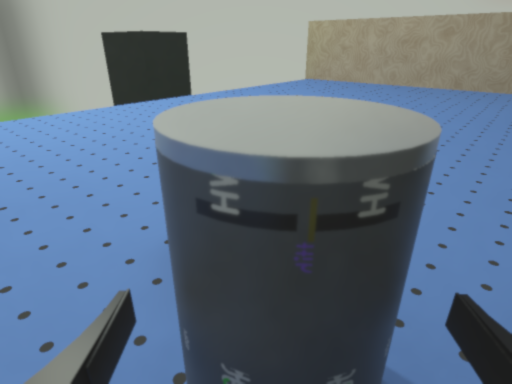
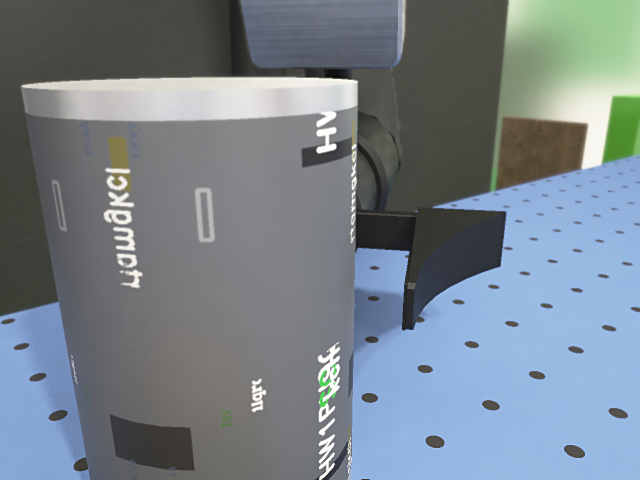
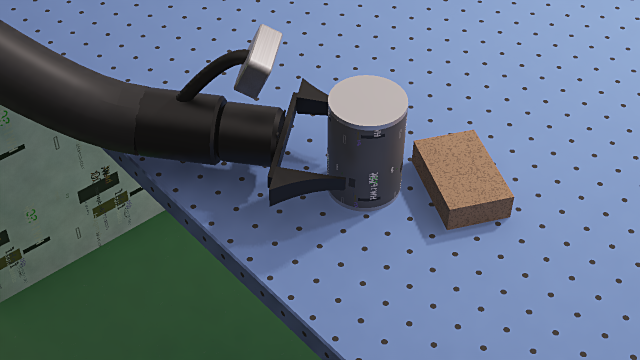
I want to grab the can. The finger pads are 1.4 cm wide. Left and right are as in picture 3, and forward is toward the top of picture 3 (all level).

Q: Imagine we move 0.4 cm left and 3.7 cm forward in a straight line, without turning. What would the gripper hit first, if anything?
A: The can
